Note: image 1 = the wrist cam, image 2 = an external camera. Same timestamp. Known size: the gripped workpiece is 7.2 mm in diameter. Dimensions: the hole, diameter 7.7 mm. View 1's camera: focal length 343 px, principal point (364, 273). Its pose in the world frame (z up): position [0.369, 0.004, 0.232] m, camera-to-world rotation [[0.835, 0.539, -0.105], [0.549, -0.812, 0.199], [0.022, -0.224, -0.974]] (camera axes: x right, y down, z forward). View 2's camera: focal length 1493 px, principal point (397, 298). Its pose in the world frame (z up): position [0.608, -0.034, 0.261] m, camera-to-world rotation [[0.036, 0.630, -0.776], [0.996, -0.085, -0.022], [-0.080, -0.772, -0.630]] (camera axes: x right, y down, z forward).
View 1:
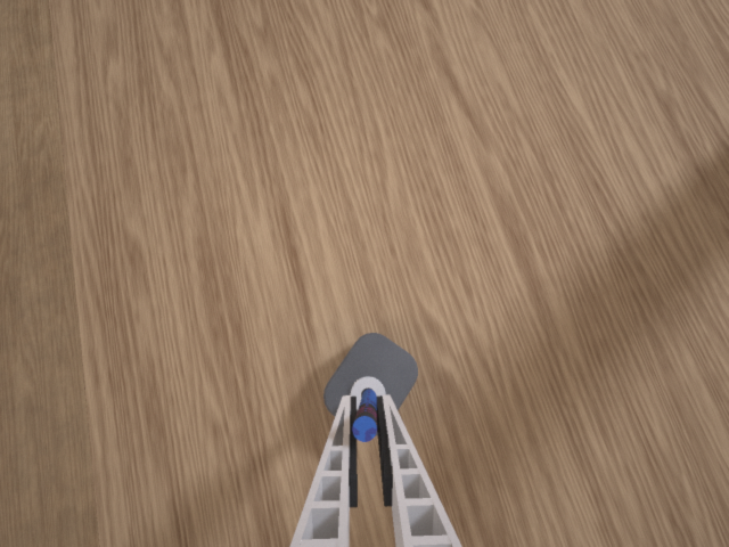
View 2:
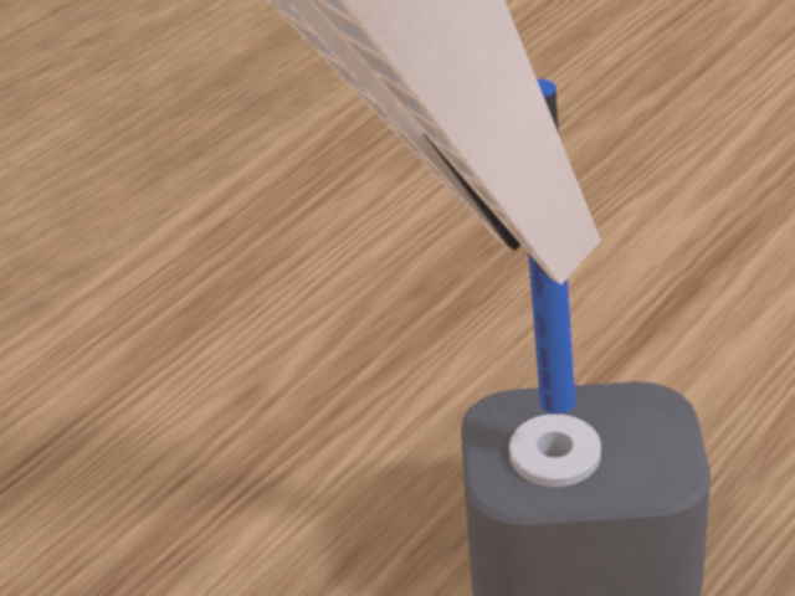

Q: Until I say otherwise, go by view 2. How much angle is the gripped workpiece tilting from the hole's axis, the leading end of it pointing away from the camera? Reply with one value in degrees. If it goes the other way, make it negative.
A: -2
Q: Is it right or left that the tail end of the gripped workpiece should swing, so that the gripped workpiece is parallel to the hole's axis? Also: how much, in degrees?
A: 2° right
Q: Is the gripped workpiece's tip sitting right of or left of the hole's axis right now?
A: right
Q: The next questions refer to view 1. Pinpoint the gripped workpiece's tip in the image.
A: (369, 396)
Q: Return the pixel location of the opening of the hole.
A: (368, 395)
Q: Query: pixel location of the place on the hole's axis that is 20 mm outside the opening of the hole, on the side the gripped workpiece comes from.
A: (369, 400)
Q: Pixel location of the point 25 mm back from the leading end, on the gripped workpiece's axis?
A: (368, 404)
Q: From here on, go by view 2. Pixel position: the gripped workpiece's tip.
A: (557, 402)
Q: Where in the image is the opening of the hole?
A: (554, 444)
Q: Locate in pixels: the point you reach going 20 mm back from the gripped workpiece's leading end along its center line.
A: (552, 325)
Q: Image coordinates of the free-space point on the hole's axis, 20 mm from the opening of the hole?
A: (553, 373)
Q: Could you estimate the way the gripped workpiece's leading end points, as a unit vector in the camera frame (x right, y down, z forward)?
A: [0.12, 0.79, 0.60]
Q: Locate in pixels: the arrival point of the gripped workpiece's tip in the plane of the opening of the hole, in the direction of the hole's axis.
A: (558, 443)
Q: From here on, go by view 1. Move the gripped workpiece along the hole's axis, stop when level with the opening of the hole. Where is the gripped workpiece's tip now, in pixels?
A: (368, 393)
